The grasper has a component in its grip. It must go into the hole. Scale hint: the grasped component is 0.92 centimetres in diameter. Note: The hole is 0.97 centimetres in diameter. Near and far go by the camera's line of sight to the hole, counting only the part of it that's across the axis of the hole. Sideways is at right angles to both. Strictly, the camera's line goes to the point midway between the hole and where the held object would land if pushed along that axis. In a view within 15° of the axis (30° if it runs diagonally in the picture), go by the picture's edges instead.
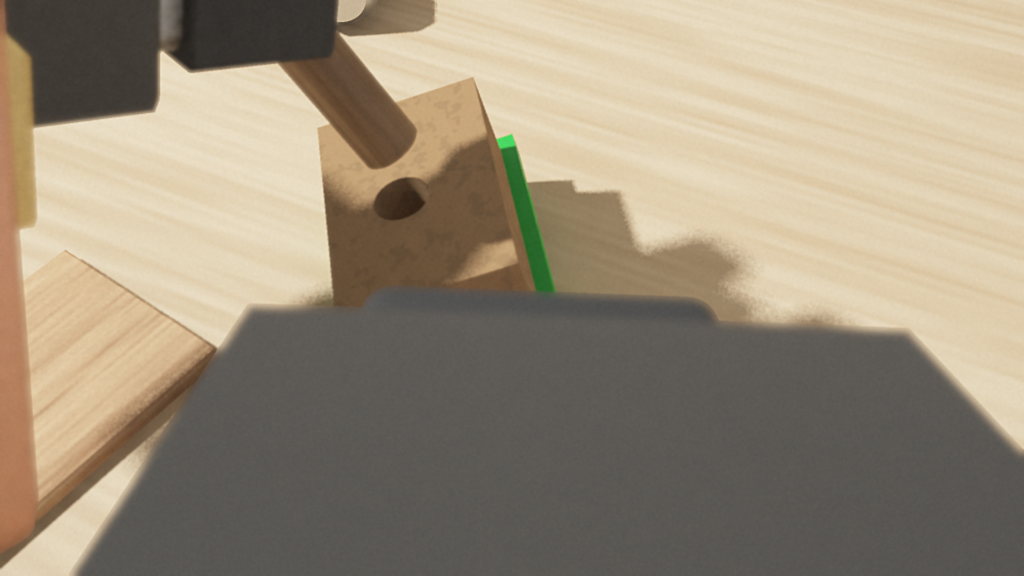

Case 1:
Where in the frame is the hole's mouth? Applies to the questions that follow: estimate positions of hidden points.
(401, 198)

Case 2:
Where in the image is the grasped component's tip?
(393, 148)

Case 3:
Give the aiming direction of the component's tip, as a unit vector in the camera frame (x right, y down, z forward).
[0.54, 0.64, 0.55]

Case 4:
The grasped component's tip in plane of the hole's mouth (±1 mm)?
No

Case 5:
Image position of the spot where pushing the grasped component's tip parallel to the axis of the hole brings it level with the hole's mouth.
(432, 231)

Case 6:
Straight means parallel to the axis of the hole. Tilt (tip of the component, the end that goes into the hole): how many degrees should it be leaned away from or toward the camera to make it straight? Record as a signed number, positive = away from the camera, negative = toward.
14.6°

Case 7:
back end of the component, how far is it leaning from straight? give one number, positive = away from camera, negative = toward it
+14.6°

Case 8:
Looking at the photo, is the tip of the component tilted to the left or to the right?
To the right.

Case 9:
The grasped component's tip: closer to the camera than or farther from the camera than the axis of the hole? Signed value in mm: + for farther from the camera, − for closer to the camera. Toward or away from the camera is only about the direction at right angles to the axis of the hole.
-10.2

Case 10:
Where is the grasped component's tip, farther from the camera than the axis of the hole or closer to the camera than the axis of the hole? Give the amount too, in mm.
Closer, 10.2 mm
